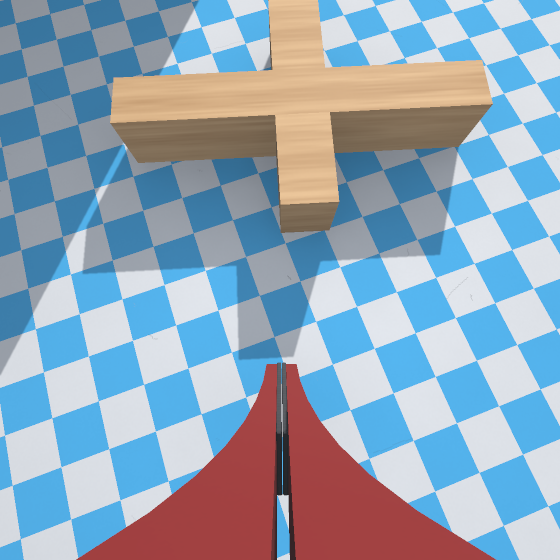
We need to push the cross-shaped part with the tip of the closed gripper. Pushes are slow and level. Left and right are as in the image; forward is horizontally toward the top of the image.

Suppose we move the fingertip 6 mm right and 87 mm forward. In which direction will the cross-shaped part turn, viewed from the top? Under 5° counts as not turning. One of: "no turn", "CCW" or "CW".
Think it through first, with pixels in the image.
The push goes from (281, 387) to (297, 135).
In the image, it goes mostly up.
The center of mass is at (298, 114).
The push's line passes through the center of mass.
Pushing up, through the center of mass, slides it with almost no turn.
Answer: no turn

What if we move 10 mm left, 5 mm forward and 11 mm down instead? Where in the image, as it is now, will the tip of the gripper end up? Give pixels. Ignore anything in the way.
(253, 371)

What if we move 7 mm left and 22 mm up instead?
(253, 392)
